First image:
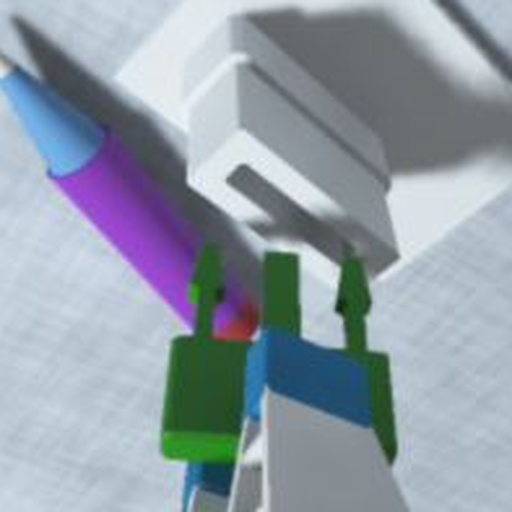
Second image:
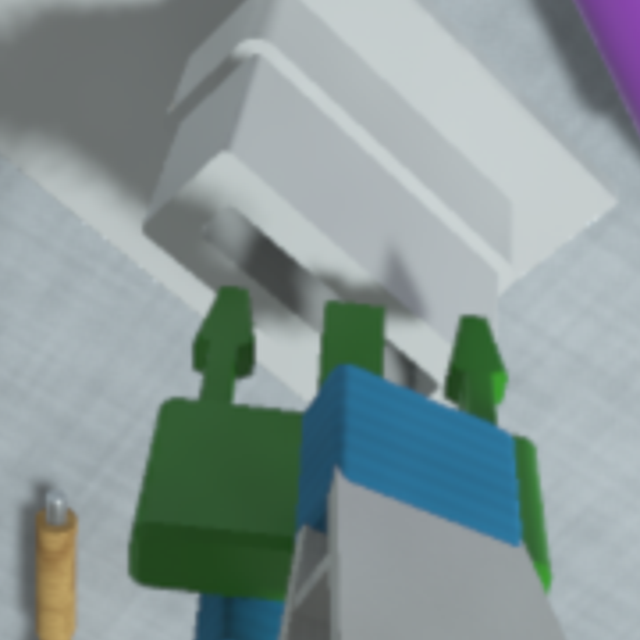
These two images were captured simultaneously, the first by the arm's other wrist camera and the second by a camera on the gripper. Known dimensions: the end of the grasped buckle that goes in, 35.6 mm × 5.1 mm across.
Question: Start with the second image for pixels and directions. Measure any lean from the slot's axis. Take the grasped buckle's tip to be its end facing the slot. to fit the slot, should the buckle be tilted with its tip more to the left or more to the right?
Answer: right
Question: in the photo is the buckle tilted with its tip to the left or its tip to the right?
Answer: left
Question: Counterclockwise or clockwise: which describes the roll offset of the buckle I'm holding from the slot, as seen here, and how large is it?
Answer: Counterclockwise, 37°.
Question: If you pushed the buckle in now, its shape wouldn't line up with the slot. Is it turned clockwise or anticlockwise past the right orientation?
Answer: It's turned anticlockwise past it.
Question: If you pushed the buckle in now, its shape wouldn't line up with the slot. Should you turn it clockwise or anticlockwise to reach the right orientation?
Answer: Turn it clockwise.
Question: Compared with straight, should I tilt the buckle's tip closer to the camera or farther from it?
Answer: Closer to the camera.
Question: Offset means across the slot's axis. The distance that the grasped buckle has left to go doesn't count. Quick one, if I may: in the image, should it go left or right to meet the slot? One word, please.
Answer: left
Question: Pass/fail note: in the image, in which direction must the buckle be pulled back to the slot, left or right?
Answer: Left
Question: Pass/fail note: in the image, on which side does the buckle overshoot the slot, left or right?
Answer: Right
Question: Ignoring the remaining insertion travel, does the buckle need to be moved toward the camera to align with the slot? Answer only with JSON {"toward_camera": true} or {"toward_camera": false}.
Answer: {"toward_camera": false}
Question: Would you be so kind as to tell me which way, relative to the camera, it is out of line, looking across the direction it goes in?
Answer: Toward the camera
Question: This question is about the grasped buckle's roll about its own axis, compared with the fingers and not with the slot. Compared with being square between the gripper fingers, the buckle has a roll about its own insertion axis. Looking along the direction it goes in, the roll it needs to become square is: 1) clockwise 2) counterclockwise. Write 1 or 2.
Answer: 1
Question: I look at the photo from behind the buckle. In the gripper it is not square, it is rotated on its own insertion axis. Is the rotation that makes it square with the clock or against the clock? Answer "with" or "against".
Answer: with
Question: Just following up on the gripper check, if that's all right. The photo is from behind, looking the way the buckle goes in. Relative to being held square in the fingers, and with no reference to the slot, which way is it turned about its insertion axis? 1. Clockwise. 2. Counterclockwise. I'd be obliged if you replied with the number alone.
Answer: 2
